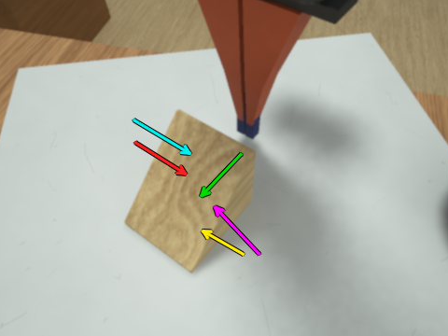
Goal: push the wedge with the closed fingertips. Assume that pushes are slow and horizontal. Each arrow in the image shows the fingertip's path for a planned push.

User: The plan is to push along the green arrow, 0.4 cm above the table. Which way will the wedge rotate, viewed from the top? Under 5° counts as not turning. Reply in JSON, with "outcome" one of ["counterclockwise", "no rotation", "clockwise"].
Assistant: {"outcome": "no rotation"}
